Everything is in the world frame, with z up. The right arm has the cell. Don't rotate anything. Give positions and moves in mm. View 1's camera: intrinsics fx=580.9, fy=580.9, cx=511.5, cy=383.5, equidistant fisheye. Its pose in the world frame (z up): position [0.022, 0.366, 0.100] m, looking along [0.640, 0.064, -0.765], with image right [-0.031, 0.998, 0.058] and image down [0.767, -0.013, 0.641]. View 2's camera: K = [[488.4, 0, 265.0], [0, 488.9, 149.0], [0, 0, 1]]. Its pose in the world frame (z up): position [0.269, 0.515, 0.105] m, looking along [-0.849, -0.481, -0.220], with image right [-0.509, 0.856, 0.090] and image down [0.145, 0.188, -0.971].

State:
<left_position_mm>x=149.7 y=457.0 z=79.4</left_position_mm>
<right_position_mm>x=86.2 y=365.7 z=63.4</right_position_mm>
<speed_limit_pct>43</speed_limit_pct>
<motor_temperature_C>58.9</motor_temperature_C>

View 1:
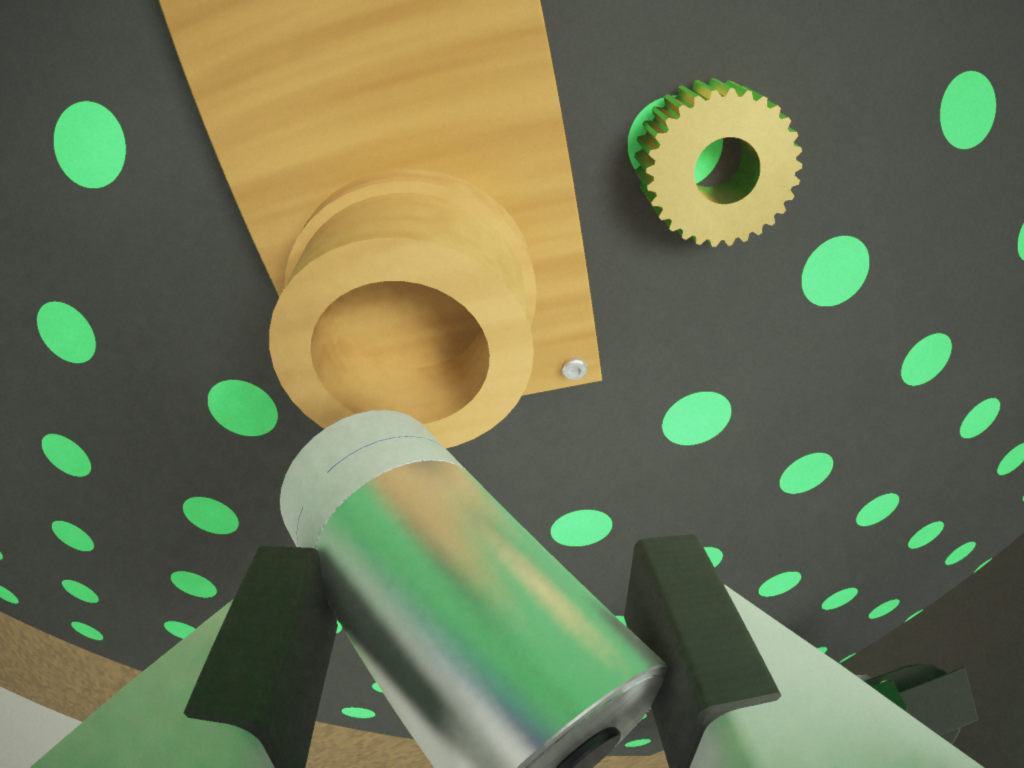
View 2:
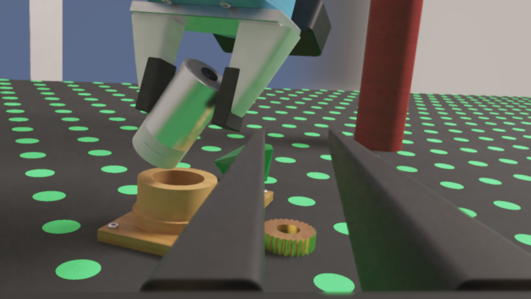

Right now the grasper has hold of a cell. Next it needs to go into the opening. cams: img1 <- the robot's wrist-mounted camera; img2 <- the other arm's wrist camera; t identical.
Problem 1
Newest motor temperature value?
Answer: 58.9 C
